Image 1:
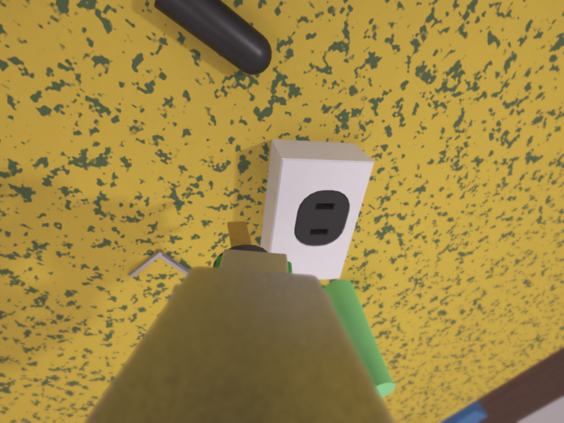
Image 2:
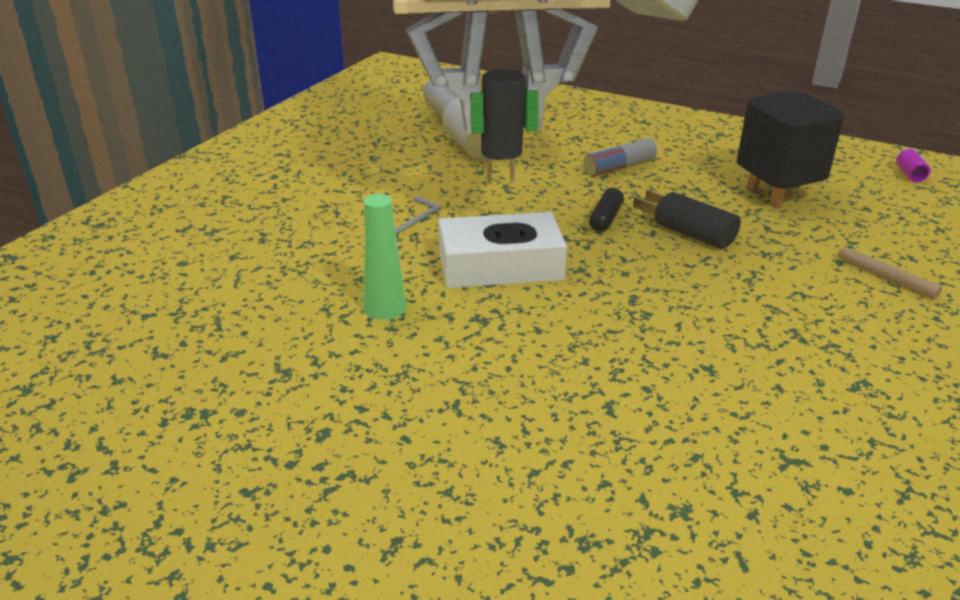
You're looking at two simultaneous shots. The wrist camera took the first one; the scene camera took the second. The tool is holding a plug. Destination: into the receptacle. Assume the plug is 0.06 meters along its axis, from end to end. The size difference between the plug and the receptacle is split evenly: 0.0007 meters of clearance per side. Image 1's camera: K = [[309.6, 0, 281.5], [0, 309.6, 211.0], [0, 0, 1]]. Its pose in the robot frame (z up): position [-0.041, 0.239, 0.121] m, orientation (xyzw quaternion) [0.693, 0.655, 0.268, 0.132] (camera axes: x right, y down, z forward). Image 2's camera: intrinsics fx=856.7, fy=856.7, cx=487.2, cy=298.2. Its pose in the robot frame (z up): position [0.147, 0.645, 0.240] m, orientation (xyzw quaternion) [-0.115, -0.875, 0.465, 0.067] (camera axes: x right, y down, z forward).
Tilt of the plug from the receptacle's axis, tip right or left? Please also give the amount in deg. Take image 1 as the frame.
Left, 2°
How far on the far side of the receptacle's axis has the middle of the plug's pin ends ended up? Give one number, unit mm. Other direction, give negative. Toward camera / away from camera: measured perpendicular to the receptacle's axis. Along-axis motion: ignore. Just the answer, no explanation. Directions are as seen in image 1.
-14.6
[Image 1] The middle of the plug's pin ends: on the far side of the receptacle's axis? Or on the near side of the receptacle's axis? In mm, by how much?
Near side, 14.6 mm
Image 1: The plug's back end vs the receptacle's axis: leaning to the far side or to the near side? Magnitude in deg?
Far side, 1°
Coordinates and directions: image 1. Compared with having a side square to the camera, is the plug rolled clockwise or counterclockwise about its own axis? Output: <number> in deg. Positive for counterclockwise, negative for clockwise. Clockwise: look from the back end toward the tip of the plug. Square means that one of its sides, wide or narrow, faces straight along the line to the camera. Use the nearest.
-11
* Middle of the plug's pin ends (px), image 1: (235, 237)
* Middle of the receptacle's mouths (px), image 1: (321, 219)
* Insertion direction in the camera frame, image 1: [-0.20, -0.54, 0.82]
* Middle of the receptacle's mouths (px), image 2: (510, 233)
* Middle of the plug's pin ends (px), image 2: (500, 181)
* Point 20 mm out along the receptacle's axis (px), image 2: (511, 198)
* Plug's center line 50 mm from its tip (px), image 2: (503, 94)
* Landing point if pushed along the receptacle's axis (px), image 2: (500, 200)
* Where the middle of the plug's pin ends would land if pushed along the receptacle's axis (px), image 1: (233, 219)
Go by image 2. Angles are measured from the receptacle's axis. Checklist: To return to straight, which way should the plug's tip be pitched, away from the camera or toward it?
The tip should be pitched 3° toward the camera.
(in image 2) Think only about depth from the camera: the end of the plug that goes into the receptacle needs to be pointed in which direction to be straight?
Toward the camera
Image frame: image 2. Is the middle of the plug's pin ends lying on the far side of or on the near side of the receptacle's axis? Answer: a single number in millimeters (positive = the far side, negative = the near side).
36.1
